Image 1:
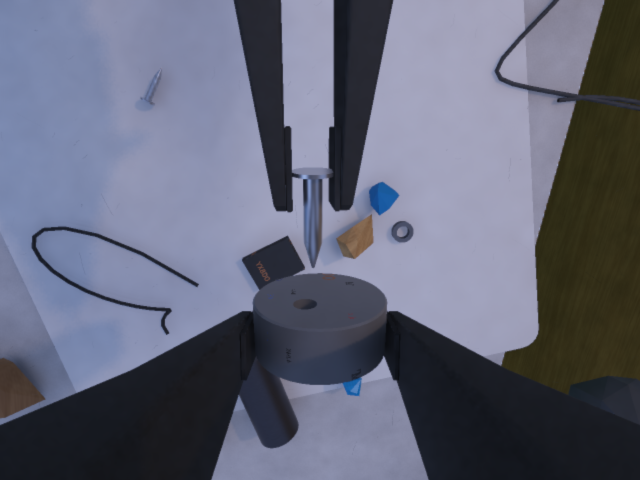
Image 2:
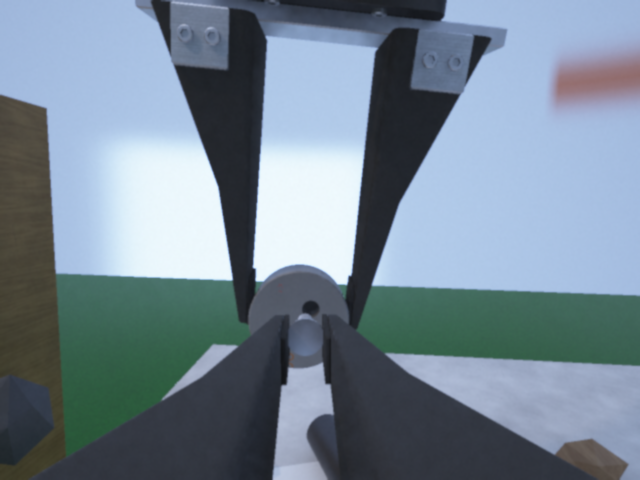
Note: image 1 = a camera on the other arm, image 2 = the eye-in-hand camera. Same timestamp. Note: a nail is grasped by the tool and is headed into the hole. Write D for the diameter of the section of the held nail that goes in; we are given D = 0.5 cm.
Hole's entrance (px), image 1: (305, 304)
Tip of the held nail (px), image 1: (313, 267)
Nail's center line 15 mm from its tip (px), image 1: (312, 215)
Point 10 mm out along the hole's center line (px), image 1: (304, 271)
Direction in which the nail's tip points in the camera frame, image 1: [0.00, 0.94, 0.35]
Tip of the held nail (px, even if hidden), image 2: (305, 315)
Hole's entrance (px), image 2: (310, 309)
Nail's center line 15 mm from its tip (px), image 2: (305, 326)
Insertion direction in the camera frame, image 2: [-0.04, -0.12, 0.99]
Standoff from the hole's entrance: 11.3 mm
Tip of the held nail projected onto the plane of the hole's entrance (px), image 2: (305, 306)
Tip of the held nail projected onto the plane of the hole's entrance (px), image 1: (313, 305)
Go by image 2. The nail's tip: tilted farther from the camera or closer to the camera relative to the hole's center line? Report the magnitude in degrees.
4 deg farther
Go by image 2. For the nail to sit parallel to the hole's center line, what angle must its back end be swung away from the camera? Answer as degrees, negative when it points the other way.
4
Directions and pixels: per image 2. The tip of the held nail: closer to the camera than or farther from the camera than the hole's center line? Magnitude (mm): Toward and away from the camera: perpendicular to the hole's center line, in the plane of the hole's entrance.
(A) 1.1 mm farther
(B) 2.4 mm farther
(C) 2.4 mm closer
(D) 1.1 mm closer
D
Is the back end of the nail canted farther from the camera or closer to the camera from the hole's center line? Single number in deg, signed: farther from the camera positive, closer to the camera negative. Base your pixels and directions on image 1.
-4
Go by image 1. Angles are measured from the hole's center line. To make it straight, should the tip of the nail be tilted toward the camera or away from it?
The tip should be tilted 4° toward the camera.
